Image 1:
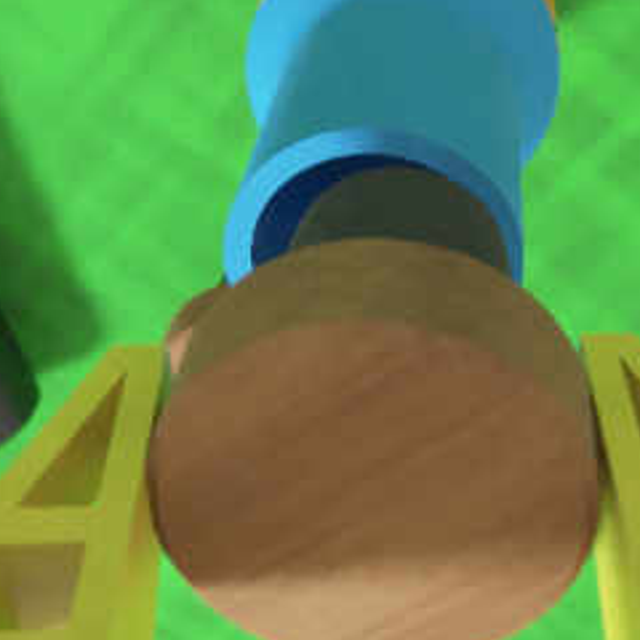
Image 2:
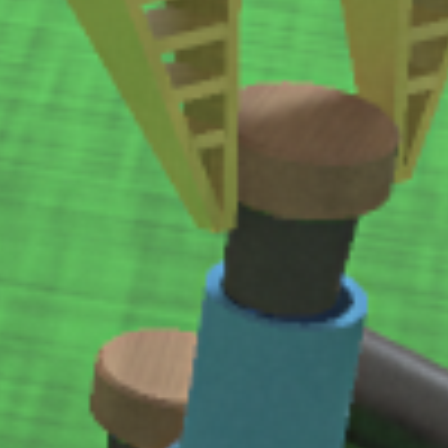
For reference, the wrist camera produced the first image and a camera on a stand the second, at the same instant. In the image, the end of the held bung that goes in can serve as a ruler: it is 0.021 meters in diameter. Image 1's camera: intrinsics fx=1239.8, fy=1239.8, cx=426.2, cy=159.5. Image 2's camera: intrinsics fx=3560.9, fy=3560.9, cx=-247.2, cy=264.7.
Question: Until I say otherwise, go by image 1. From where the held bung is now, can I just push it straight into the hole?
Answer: No. Move the held bung 2.2 mm left and 1.5 mm farther from the camera. Then slide it straight in.
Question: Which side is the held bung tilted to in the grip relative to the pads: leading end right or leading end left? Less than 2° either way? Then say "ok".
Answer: right
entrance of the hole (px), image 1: (373, 262)
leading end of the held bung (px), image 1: (400, 261)
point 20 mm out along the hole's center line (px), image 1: (350, 411)
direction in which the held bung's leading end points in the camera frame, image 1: [0.04, -0.47, 0.88]
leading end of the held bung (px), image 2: (280, 289)
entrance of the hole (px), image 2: (286, 291)
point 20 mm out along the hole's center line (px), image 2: (305, 181)
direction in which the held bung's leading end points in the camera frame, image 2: [-0.07, 0.88, 0.46]
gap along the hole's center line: 1.5 mm
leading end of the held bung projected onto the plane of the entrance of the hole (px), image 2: (278, 297)
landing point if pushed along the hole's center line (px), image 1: (401, 252)
